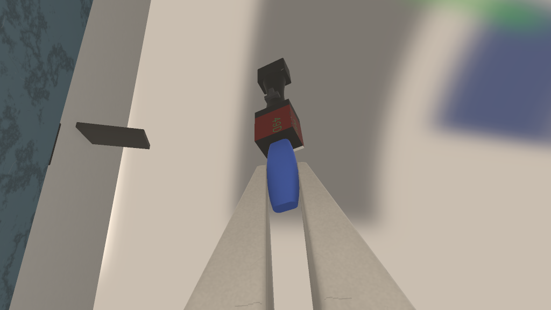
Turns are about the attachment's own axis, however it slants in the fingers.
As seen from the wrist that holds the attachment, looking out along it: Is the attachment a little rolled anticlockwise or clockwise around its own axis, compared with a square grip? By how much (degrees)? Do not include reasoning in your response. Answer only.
Anticlockwise, 21°

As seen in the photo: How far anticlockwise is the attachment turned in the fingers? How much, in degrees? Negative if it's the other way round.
21

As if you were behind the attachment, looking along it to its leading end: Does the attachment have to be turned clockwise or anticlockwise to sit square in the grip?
Clockwise
